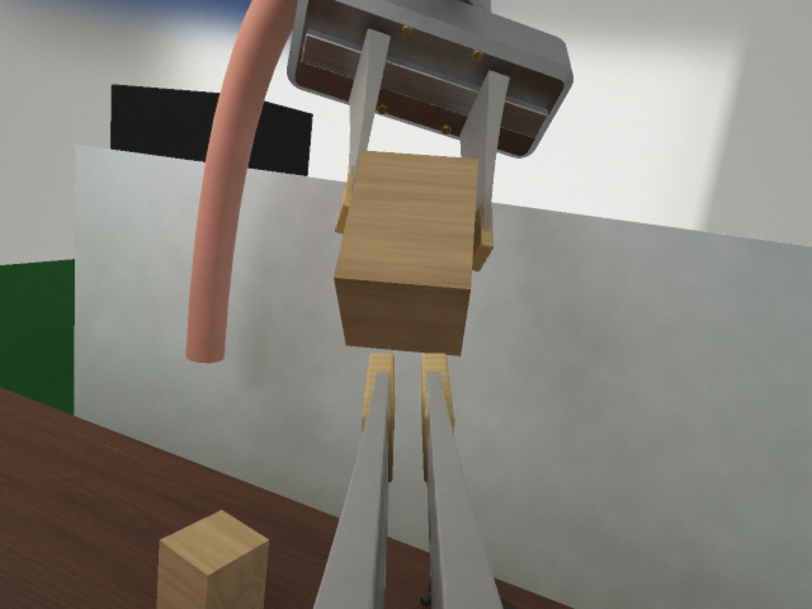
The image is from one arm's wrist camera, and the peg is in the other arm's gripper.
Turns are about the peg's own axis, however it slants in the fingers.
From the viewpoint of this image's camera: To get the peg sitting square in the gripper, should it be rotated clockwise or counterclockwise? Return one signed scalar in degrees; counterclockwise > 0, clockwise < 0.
-17
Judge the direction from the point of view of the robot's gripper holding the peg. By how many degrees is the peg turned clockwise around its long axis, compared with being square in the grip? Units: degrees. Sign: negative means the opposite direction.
17
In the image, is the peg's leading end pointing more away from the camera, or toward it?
Toward
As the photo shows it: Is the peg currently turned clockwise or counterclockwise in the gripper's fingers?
Counterclockwise
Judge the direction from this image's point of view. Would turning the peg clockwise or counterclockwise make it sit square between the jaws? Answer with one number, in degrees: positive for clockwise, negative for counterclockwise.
17
